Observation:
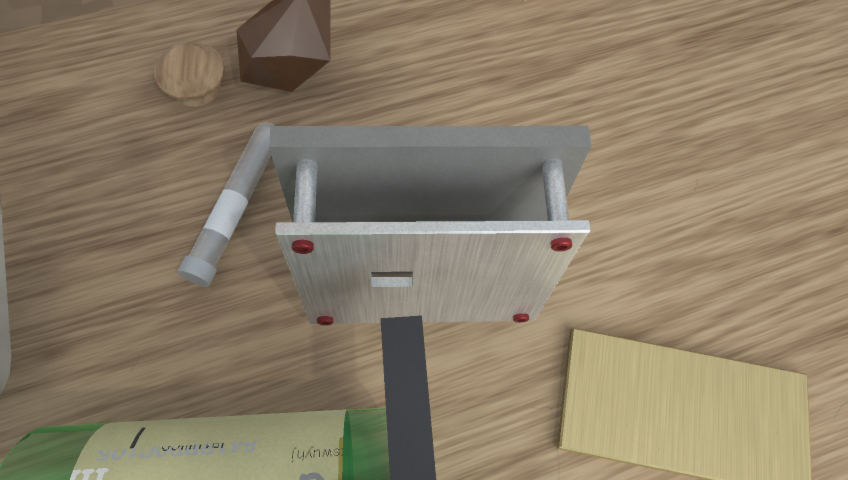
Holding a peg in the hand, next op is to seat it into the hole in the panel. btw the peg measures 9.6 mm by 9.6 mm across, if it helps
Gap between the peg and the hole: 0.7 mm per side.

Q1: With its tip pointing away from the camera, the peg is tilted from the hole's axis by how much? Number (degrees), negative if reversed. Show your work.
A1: Tip at [401, 323]
30 mm back along its center line: [410, 453]
If it were straight, that would be at [402, 454]
The difference has a component of 0.3 px nearer to the camera
At about 0.58 px/mm, that's 0.3 / 0.58 = 0.5 mm
Its rear end leans asin(0.5 / 30) = 1° that way, so its tip points further from the camera
So: 1
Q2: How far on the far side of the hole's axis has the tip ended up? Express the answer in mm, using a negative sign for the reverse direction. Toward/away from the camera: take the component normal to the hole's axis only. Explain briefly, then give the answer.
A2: Tip at [401, 323], hole at [391, 279]
Gap along the axis ≈ 15.5 mm
Pushed straight in, it lands at [400, 263]
Its miss has a component of 16.1 px nearer to the camera
Scale that way ≈ 1.45 px/mm
Offset = 16.1 / 1.45 = 11.1 mm
So: -11.1
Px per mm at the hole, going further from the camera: 1.4
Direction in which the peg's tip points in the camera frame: [-0.09, -0.90, 0.42]
